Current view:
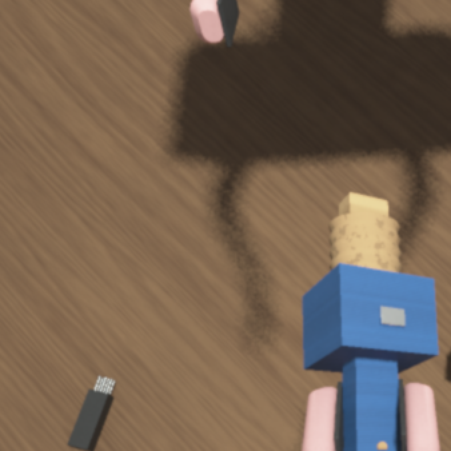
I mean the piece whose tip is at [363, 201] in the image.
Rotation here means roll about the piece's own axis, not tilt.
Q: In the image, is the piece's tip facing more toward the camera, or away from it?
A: Away
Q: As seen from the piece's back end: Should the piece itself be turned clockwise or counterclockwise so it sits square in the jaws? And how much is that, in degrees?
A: Counterclockwise, 29°
